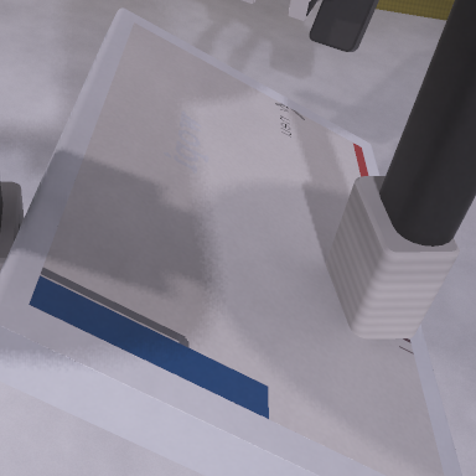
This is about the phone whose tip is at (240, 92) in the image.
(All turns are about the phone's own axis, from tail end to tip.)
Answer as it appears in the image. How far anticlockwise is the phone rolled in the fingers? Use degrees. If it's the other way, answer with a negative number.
-25.7

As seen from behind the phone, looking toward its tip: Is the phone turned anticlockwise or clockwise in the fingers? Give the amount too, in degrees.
clockwise, 25.7°

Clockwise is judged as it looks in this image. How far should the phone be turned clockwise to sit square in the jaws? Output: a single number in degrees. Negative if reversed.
-25.7
